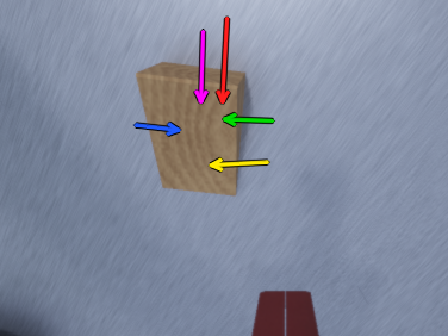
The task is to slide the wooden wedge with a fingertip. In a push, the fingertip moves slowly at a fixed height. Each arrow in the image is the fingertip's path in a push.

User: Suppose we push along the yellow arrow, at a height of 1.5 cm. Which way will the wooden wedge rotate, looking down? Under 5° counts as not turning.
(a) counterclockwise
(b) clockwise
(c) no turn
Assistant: b
